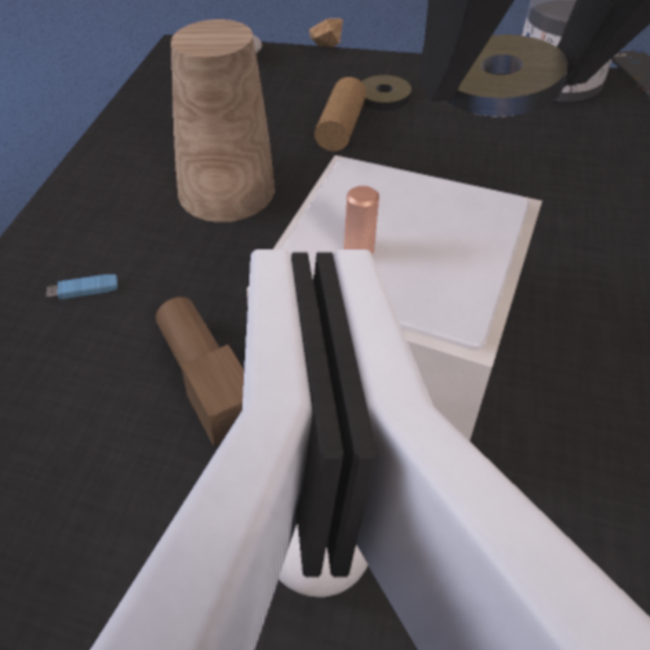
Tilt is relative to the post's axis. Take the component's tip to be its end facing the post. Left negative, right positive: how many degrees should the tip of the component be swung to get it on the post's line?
-6°
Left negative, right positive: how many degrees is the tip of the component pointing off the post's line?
6°
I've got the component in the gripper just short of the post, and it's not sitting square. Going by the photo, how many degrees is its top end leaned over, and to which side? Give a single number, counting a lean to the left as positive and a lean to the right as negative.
6°
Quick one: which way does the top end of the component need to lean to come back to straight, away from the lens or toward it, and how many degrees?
Away from the lens, 3°
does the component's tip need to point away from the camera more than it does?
no
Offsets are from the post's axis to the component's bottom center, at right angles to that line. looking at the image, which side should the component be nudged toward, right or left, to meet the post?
left
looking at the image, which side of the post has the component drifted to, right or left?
right
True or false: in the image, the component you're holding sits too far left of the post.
False
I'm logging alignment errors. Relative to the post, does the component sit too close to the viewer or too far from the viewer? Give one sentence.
It sits too far from the viewer.
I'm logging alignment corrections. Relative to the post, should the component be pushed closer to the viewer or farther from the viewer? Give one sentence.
It should be pushed closer to the viewer.
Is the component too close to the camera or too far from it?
Too far
